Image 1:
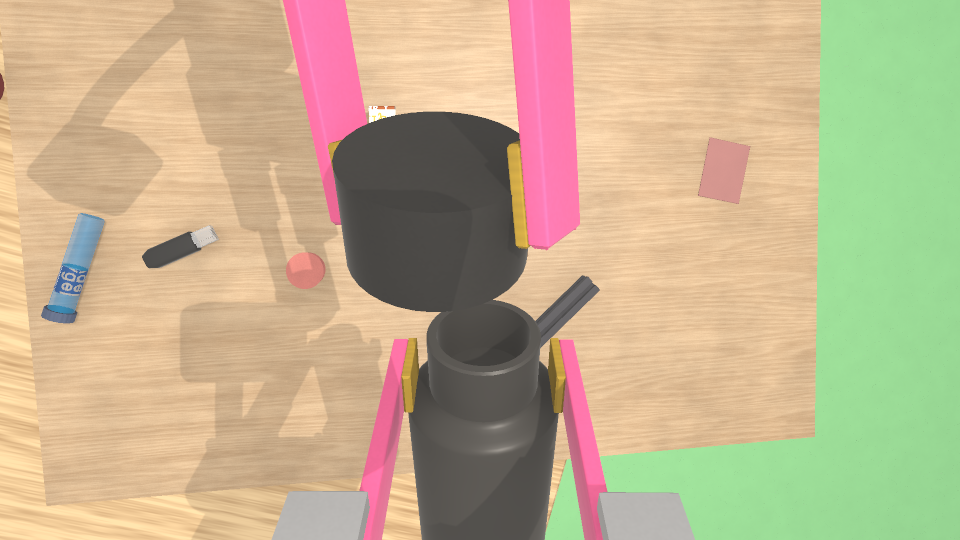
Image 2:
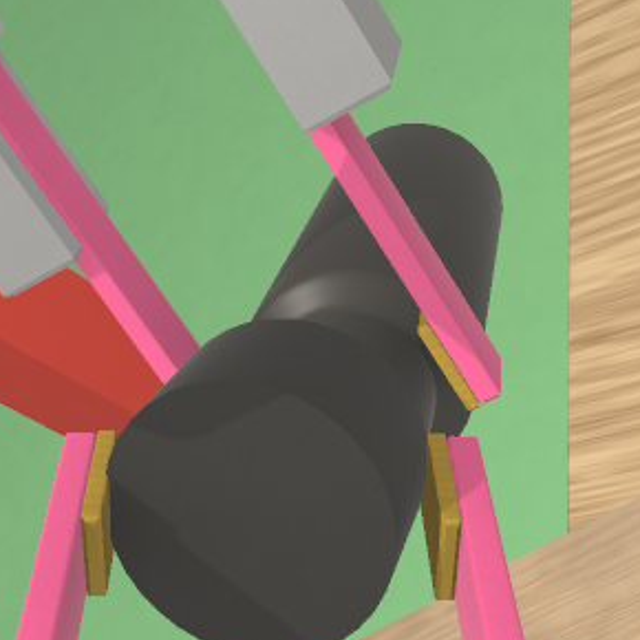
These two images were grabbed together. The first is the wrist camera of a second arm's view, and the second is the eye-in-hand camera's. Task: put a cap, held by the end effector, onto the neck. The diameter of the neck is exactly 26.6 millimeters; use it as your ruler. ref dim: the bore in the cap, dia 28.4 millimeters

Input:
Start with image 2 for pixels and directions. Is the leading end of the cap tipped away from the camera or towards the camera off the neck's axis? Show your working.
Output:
If it were straight, the cap would be seen about 31° from end-on
It's seen about 30° from end-on
Its back end leans 31 - 30 = 1° towards the camera, so its leading end points away from the camera
So: away
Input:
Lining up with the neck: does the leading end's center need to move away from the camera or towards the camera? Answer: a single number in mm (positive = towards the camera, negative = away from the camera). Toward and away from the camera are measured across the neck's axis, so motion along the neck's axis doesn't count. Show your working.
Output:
Image 2: leading end at (294, 445), neck at (334, 437)
Image 1: leading end at (437, 250), neck at (483, 332)
Let g be the gap along the axis, d the offset away from image 2's camera, and s the offset to the right in image 2
s ≈ -4.5 mm
In image 2 it looks 2.5 mm out along the axis: 0.5 g + 0.86 d + 0.02 s = 2.5
In image 1 it looks 14.8 mm out along the axis: 0.76 g + 0.43 d + 0.49 s = 14.8
Solving: g = 30.8 mm, d = -14.9 mm
So: -14.9
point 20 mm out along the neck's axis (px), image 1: (483, 261)
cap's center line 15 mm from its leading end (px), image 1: (436, 179)
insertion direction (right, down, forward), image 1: [0.00, 0.82, 0.57]
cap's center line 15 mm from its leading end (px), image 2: (257, 503)
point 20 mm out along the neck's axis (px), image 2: (309, 509)
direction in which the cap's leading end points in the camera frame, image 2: [0.31, -0.29, 0.90]
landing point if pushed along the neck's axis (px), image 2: (337, 339)
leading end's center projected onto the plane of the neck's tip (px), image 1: (443, 374)
